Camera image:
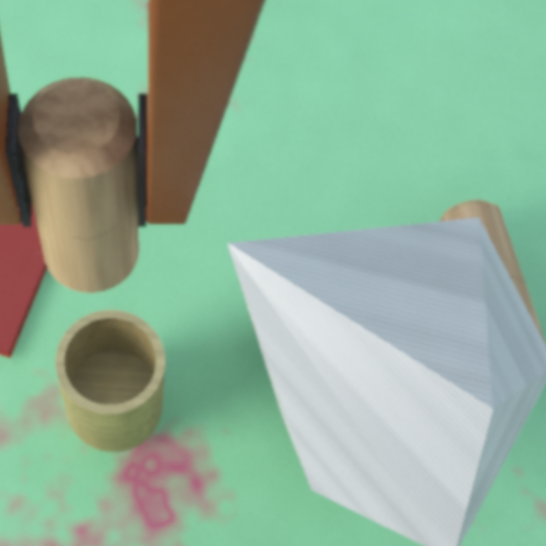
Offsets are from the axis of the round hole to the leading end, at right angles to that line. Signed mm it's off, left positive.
1 mm

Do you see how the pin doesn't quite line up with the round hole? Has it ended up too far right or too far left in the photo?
It's ended up too far left.

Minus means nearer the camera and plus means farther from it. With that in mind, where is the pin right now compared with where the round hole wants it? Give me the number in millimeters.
+2 mm

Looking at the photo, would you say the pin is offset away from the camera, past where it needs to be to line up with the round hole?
Yes
